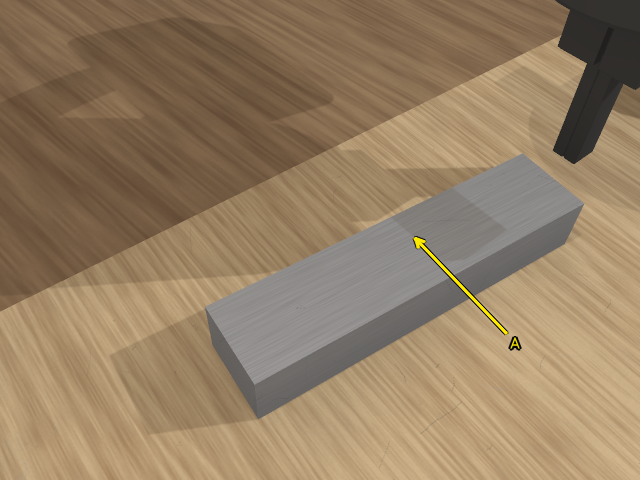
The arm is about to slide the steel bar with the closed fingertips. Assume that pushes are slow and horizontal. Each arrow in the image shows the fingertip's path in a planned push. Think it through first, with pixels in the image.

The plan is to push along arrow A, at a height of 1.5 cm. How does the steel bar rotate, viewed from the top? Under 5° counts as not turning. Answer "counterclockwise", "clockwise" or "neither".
Center of mass: (404, 271)
Path: (506, 333) to (415, 238)
Looking along the push, its line passes 1.1 cm right of the center of mass.
Pushing on the right turns it counterclockwise.
Answer: counterclockwise
